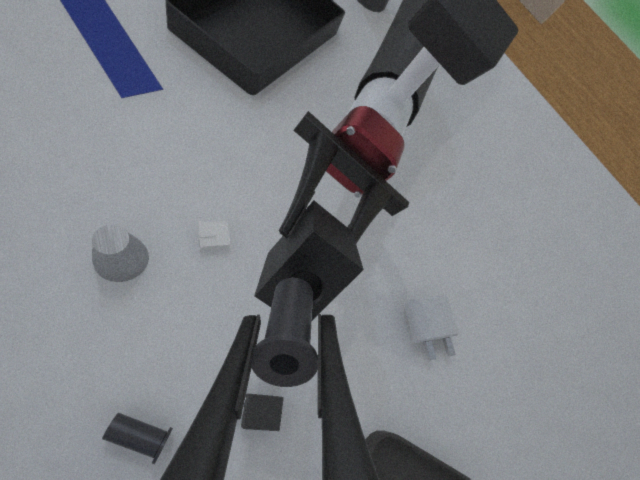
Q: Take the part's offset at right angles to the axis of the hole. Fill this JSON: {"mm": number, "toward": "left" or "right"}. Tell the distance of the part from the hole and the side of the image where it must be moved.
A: {"mm": 4, "toward": "right"}
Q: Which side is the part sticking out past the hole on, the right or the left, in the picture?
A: left
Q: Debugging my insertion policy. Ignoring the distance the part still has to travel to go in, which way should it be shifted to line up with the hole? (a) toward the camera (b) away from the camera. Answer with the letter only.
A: b
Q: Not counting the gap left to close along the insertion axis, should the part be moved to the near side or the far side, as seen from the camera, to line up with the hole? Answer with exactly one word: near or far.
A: far
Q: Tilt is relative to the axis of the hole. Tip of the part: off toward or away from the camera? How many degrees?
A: Toward, 5.7°
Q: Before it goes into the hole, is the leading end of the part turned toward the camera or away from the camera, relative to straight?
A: toward
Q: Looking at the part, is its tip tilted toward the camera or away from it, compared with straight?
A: toward
